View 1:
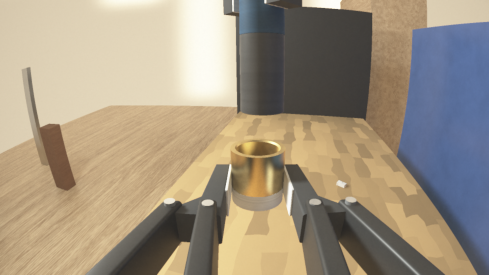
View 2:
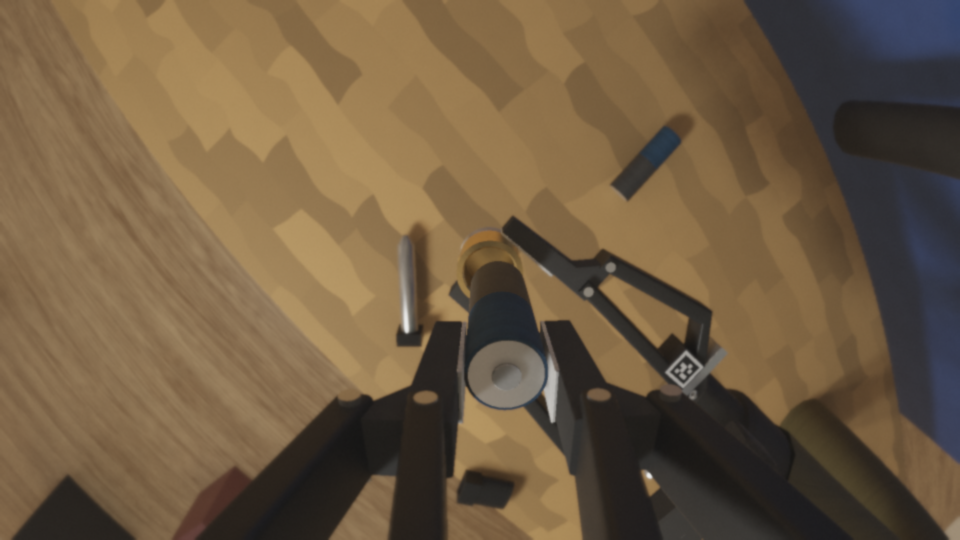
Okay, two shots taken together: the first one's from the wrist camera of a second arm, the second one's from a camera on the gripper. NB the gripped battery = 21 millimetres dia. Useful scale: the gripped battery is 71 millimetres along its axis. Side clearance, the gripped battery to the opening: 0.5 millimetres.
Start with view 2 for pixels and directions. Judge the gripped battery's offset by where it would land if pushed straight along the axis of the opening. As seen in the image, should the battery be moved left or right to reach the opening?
Left
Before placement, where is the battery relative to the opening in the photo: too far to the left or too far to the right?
It's too far to the right.
